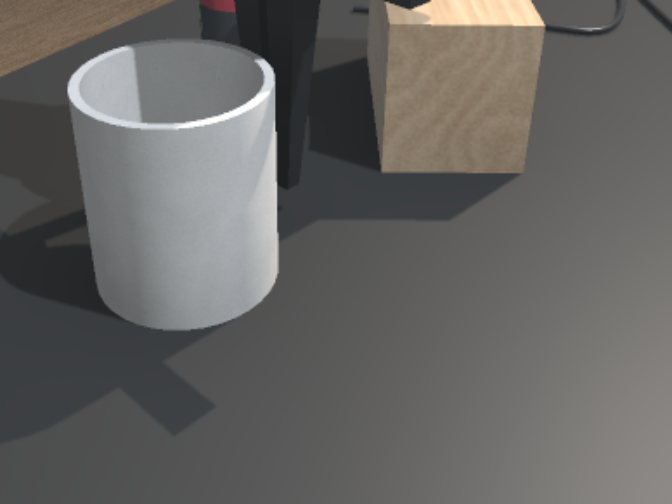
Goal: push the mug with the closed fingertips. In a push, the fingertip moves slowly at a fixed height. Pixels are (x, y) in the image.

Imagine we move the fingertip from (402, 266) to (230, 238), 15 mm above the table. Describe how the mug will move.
It slides along with almost no turn.

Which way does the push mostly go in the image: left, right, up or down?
left
